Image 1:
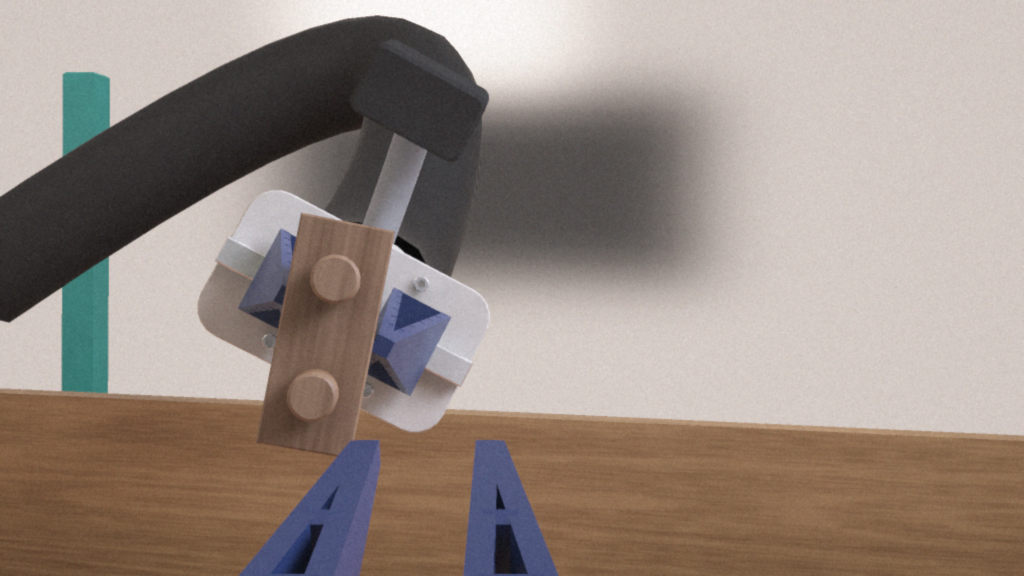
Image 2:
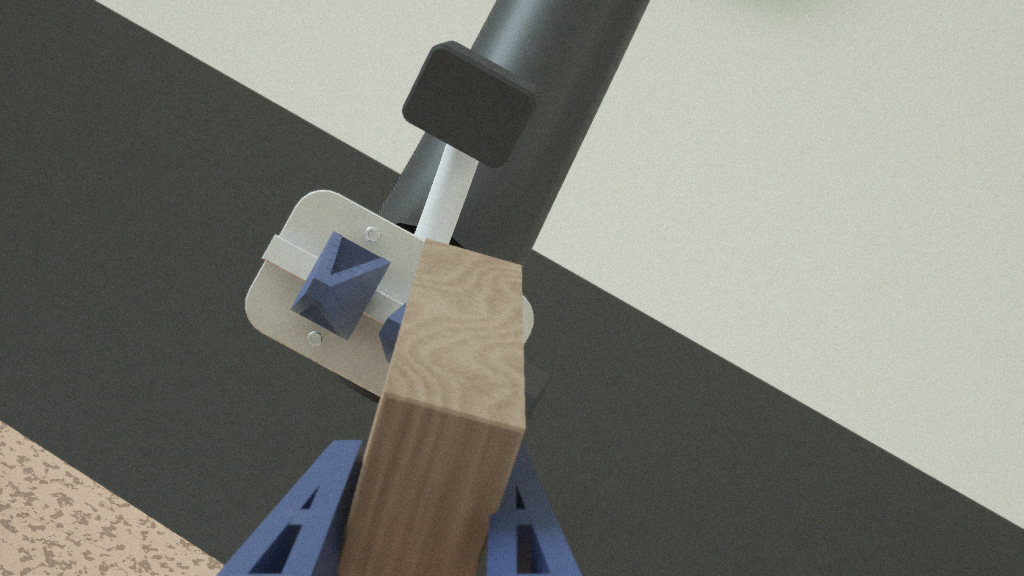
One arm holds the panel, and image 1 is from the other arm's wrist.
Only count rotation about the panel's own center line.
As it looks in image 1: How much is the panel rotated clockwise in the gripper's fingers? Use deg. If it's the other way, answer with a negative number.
-17

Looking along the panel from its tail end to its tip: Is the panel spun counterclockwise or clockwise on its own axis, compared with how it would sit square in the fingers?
clockwise
